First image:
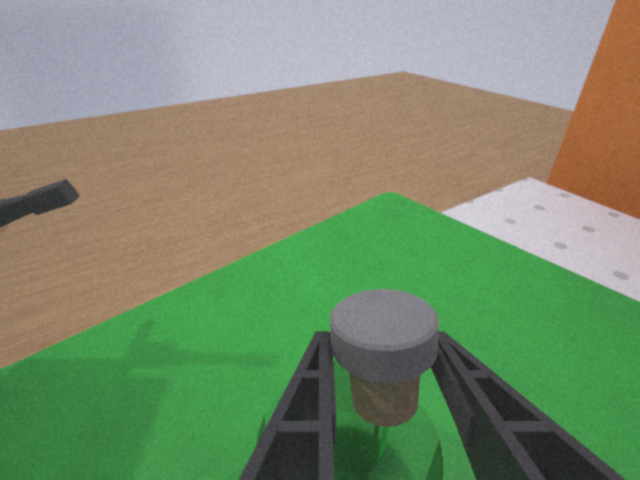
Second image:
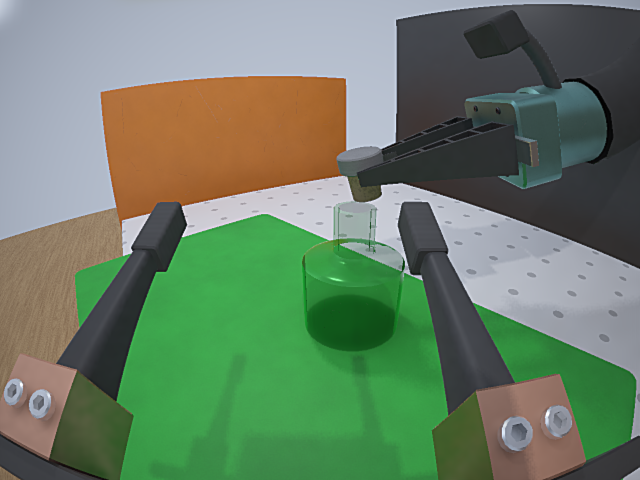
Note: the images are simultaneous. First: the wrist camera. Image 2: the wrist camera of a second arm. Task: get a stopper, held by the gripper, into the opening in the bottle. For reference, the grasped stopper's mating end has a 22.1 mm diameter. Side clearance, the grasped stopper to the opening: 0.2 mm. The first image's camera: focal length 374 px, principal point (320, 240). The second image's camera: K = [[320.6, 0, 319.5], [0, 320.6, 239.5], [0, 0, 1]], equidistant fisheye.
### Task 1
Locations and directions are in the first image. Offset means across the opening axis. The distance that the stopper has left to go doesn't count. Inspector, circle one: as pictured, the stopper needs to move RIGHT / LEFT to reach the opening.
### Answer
Left
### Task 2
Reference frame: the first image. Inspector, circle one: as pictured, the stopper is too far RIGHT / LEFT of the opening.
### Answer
Right
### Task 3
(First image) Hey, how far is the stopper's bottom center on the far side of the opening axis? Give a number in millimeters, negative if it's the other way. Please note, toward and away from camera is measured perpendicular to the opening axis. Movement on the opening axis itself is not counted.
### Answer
-7.6
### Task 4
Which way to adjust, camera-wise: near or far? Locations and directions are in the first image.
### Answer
Far.
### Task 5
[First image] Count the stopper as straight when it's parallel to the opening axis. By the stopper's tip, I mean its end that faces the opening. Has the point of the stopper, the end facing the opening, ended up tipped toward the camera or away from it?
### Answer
Toward the camera
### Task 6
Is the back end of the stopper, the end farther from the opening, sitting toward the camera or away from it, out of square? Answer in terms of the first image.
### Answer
Away from it
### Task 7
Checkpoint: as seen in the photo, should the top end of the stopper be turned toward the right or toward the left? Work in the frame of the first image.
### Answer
right
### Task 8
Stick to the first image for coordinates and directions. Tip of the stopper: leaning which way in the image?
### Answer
Right
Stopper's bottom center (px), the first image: (384, 400)
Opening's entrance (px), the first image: (353, 383)
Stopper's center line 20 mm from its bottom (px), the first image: (383, 348)
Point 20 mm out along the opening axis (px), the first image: (356, 345)
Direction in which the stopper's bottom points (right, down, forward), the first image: [0.08, 0.93, 0.36]
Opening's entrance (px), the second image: (355, 207)
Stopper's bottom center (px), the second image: (367, 196)
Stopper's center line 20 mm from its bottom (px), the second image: (362, 169)
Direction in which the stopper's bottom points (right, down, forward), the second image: [0.24, 0.85, 0.47]
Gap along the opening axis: 5.4 mm
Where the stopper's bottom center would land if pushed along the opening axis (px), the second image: (367, 203)
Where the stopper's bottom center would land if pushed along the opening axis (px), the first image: (383, 409)
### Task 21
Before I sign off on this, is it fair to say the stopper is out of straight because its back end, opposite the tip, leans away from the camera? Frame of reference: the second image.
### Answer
No
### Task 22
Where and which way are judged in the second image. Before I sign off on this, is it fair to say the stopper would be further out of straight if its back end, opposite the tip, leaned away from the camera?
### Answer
No
